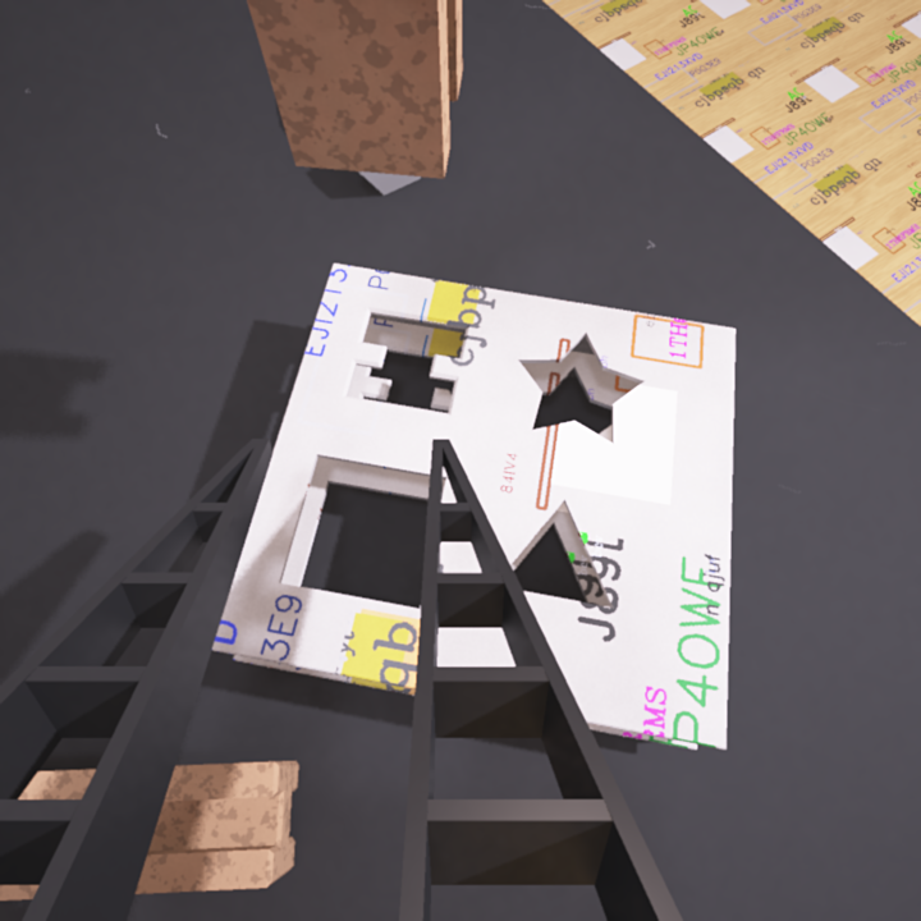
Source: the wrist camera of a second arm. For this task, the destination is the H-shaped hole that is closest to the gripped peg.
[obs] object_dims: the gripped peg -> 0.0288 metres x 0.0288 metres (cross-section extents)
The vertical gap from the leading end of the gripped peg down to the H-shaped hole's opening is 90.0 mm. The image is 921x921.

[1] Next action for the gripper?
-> Roll the gripped peg 4 degrees clockwise, as seen from its upper end. Then slide it straight in.
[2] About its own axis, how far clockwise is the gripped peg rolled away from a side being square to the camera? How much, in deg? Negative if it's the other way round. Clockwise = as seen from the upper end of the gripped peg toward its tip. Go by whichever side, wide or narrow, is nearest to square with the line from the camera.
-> 15
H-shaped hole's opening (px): [407, 359]
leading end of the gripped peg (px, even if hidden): [382, 121]
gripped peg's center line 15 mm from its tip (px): [373, 51]
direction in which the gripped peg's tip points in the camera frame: [0.01, 0.37, 0.93]
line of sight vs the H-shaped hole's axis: 32 degrees
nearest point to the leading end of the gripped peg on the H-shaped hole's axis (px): [385, 120]
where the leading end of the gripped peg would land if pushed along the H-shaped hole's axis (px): [405, 360]
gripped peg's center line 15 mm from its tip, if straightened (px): [375, 50]
